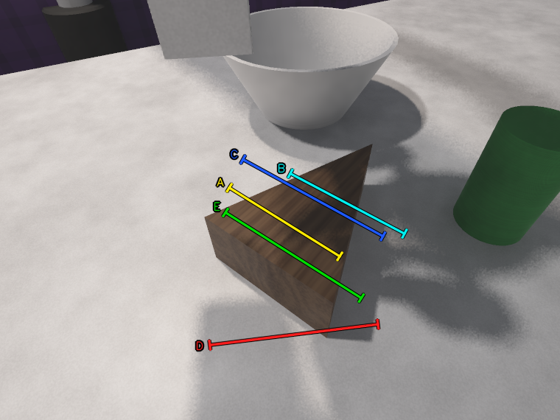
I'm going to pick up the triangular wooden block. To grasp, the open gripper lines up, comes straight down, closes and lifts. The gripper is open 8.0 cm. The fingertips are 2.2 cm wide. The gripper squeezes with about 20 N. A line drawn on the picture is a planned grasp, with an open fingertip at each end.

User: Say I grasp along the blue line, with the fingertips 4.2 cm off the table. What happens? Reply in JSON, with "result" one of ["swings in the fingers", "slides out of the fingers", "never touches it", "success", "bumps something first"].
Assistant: {"result": "never touches it"}
